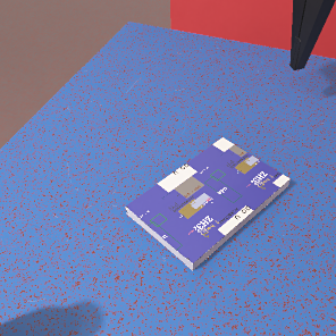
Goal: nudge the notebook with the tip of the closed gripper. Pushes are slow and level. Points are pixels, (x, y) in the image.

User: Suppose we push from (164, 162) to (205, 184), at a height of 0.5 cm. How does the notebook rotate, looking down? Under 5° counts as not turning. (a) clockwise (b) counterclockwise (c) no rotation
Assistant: a
